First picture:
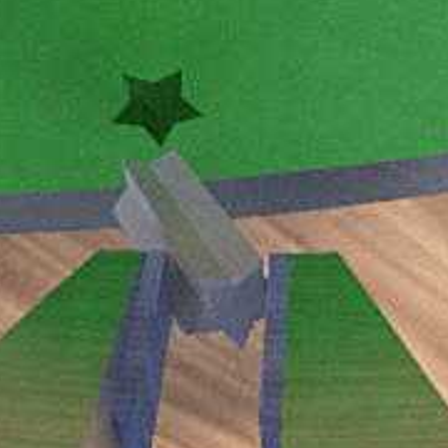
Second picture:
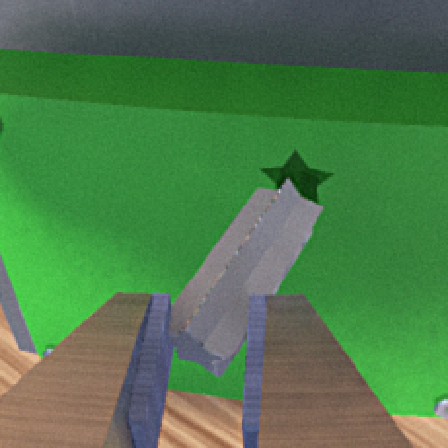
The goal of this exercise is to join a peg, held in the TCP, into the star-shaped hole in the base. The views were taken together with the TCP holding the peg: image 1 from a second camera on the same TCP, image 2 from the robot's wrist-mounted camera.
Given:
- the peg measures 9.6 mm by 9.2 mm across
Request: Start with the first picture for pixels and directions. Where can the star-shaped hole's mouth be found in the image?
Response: (156, 106)
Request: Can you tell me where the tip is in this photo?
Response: (151, 185)
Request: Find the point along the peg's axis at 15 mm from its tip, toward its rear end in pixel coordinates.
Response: (196, 251)
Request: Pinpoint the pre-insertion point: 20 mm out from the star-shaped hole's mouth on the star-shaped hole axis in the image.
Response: (157, 208)
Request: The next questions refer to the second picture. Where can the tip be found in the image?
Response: (292, 204)
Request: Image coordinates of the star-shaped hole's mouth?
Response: (296, 180)
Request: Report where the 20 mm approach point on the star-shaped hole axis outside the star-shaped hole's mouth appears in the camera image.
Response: (272, 277)
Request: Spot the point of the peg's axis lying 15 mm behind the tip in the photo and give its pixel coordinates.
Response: (237, 286)
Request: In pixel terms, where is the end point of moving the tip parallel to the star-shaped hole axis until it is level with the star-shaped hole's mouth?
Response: (302, 159)
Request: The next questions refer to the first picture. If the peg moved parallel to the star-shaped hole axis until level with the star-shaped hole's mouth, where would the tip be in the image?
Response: (151, 136)
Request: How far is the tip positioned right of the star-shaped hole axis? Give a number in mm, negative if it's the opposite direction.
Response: -0.6
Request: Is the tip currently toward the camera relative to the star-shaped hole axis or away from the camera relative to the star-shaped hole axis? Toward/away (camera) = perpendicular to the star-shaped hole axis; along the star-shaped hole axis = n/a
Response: away
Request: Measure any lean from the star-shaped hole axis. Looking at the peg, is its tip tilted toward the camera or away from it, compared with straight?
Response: away
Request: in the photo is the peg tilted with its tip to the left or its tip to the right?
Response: left
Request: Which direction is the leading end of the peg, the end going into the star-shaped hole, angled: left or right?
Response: left
